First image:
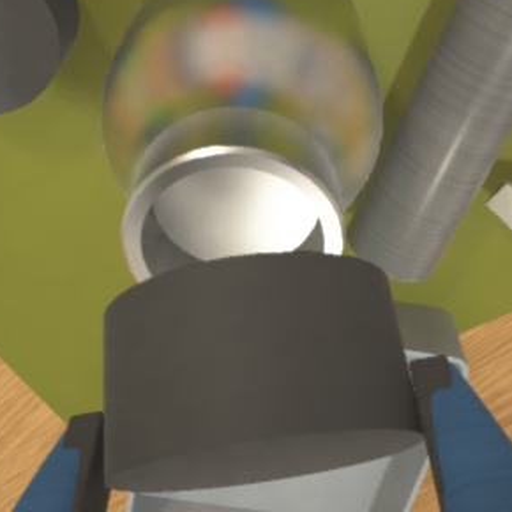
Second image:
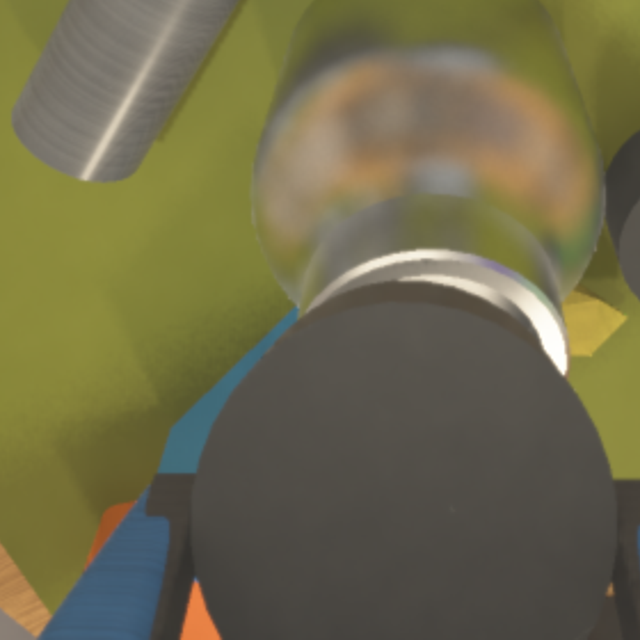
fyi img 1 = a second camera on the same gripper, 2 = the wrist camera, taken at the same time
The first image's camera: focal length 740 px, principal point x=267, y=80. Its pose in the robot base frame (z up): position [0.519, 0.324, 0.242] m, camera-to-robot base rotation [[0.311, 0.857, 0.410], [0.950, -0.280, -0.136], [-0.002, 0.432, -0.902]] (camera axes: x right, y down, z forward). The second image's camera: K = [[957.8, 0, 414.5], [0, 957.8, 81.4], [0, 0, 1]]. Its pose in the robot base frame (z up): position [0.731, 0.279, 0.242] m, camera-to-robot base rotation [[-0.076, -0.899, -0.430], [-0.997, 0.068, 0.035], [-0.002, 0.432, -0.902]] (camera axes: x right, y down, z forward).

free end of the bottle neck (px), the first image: x=233, y=245
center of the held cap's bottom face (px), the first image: x=248, y=305
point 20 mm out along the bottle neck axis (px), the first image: x=228, y=311
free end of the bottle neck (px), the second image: x=431, y=369
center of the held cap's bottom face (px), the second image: x=407, y=457
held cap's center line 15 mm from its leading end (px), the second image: x=405, y=487
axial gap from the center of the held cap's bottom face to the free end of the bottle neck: 19.5 mm
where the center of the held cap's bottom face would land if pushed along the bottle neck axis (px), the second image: x=408, y=369
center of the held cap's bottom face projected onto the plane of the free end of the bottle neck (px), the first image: x=250, y=242
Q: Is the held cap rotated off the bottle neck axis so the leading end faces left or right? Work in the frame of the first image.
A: left
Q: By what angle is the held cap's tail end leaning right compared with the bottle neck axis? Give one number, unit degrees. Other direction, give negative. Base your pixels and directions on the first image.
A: 9
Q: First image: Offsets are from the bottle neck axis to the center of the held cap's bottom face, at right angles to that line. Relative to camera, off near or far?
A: Near
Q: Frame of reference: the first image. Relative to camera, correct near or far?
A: Far
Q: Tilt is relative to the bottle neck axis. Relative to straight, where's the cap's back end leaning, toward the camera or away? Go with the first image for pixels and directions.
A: It's leaning away from the camera.
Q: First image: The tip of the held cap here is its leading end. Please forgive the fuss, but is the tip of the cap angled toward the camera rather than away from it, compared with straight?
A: Yes
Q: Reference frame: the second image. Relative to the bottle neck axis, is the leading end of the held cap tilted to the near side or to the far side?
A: far side
